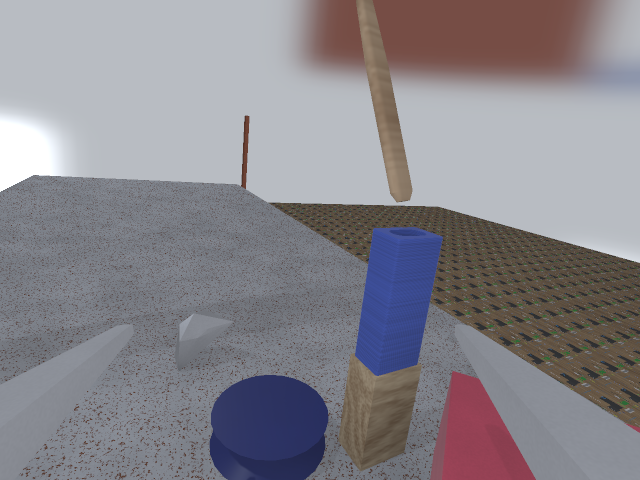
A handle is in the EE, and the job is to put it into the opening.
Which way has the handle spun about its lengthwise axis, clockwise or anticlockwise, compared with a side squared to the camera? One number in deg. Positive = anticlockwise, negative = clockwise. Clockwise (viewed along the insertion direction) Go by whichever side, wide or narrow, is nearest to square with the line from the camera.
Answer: -32.8

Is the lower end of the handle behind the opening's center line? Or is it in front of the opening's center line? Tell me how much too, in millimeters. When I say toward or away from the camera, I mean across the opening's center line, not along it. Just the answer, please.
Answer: behind, 2.7 mm

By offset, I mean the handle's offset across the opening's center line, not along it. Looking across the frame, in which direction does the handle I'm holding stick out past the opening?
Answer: To the left.

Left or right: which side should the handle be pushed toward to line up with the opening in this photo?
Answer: right

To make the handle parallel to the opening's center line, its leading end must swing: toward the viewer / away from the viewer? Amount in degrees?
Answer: away, 10.4 degrees

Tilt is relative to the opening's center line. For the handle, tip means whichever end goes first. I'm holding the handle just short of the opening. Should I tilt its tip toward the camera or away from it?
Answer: Away from the camera.

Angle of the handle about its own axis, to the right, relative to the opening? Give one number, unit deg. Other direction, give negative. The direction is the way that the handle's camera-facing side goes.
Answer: +15.0

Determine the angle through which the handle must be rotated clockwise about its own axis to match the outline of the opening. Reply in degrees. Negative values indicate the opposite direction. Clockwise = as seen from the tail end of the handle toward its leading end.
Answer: +15.0
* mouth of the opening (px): (407, 232)
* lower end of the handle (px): (403, 201)
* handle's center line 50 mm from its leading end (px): (381, 87)
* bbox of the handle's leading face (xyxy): [396, 200, 410, 202]
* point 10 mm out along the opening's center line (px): (411, 210)
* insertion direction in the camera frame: [-0.10, 0.96, 0.26]
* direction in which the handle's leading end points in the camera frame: [0.19, 0.98, 0.00]
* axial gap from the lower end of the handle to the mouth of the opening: 12.9 mm
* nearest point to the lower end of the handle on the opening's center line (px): (413, 203)
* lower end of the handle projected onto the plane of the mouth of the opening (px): (398, 229)
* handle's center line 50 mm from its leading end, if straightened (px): (424, 77)
